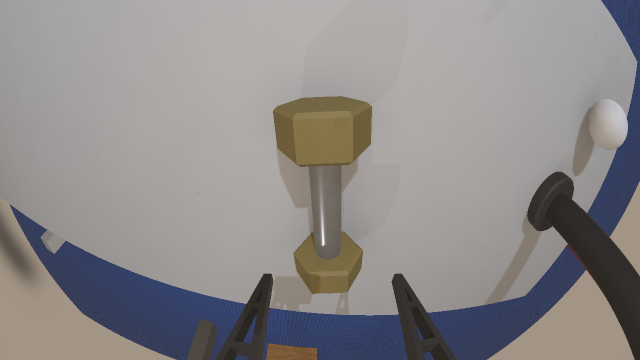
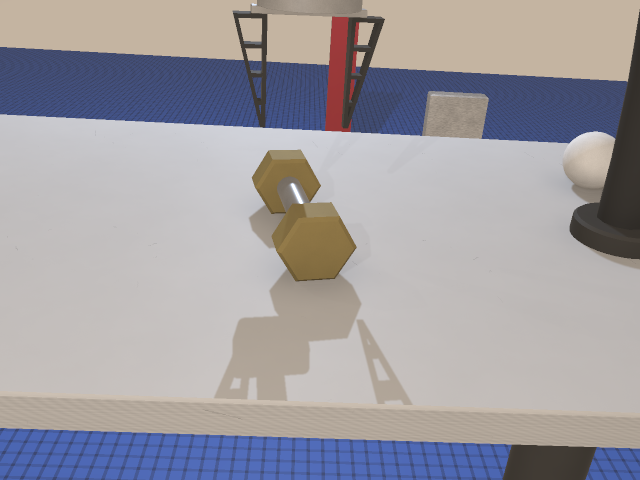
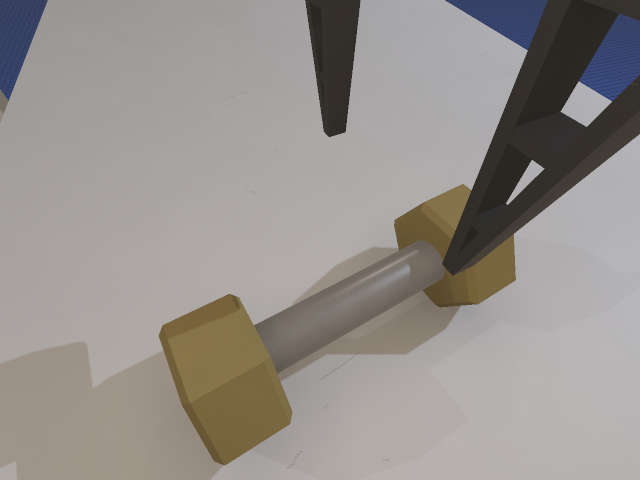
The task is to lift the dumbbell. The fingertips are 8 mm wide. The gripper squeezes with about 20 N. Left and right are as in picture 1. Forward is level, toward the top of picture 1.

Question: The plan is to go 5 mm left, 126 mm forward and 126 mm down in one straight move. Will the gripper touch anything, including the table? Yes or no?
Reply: Yes
